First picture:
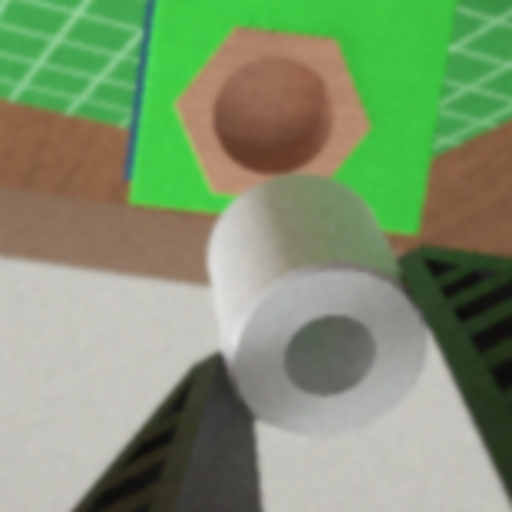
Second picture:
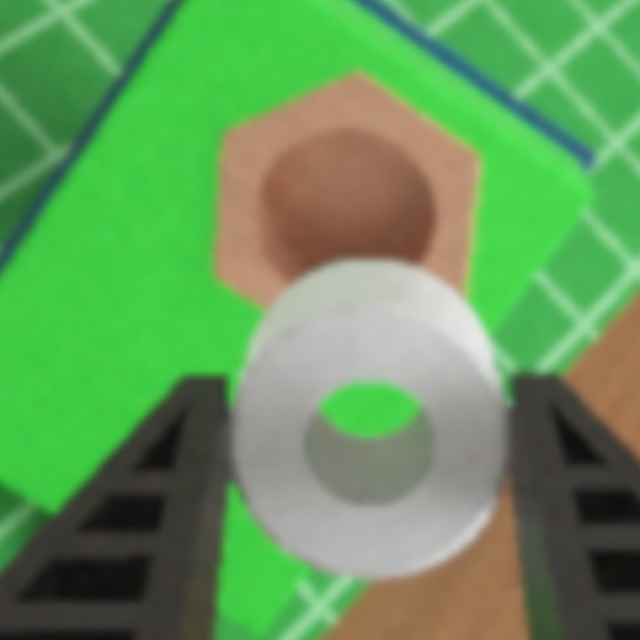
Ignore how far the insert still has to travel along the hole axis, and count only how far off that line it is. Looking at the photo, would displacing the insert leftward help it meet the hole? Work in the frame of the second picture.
Yes
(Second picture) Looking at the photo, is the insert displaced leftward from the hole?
No
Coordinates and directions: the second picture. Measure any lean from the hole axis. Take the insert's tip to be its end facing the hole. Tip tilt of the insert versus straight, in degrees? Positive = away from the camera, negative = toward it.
+8°
